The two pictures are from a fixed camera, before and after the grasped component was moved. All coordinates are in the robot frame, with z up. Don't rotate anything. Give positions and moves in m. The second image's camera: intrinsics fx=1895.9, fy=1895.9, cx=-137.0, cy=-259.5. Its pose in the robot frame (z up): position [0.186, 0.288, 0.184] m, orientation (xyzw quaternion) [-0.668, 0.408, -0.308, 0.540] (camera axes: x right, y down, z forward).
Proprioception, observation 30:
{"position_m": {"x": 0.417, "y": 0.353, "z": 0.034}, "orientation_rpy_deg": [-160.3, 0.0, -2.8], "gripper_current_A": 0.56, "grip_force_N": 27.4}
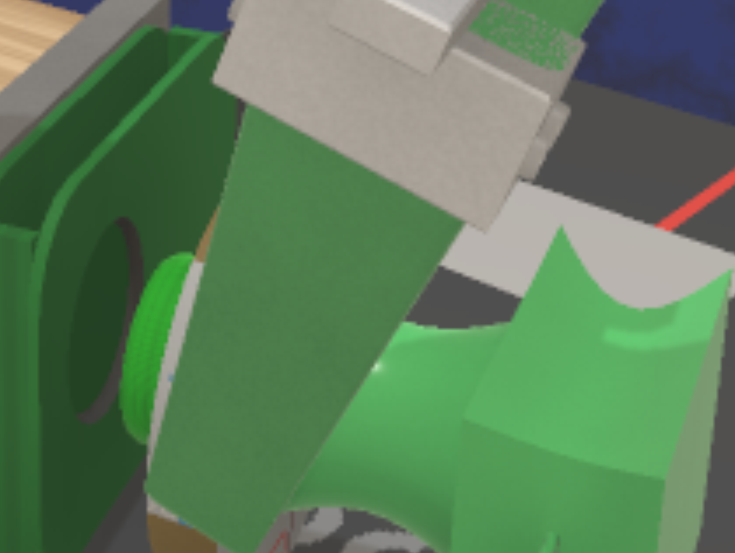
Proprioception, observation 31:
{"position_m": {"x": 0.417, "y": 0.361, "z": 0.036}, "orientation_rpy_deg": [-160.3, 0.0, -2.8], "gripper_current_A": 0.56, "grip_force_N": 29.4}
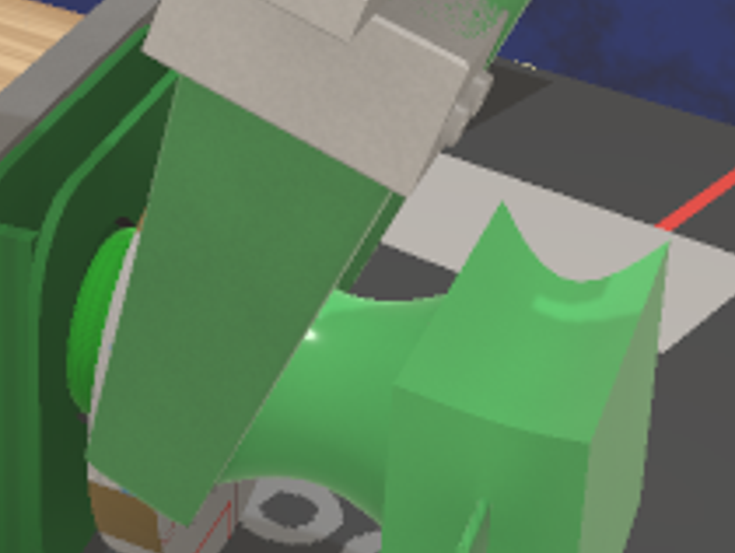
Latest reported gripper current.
0.56 A
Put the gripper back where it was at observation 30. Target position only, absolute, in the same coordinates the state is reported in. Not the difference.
{"x": 0.417, "y": 0.353, "z": 0.034}
